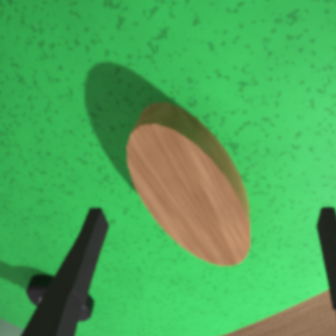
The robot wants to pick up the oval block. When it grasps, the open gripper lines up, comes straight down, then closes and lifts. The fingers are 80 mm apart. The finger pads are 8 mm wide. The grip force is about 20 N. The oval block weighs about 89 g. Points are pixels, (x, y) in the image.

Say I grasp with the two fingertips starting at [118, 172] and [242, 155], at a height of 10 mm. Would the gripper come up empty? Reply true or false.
false
